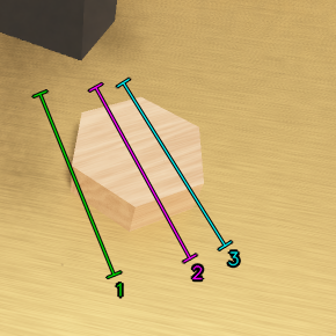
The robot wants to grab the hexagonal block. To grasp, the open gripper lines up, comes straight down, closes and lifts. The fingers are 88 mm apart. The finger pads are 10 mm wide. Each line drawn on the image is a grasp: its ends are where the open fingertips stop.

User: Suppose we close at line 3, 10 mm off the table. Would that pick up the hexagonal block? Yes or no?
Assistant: Yes
